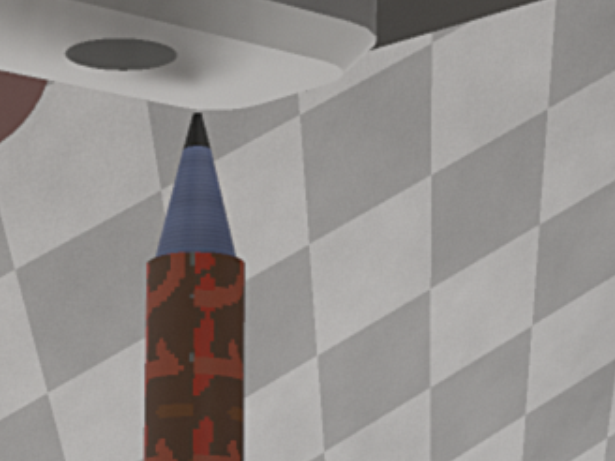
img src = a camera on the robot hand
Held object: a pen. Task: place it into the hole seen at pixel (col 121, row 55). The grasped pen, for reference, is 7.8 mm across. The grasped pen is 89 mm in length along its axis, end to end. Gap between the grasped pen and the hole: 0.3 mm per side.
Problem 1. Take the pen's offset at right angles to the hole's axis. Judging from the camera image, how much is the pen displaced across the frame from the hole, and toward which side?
6.0 mm toward the right
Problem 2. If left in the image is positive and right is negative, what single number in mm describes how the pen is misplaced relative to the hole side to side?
-6.0 mm
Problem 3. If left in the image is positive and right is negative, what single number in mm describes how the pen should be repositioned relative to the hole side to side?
+6.0 mm
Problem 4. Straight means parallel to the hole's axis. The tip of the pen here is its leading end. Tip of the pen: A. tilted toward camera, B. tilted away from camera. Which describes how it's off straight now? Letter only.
B
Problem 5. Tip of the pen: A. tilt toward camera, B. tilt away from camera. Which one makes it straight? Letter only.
A
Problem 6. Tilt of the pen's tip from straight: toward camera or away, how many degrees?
Away, 6.1°
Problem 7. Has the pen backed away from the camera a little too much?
Yes
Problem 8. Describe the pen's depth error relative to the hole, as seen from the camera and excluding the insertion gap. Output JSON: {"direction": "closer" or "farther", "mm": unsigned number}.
{"direction": "farther", "mm": 8.3}
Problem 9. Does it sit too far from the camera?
Yes.
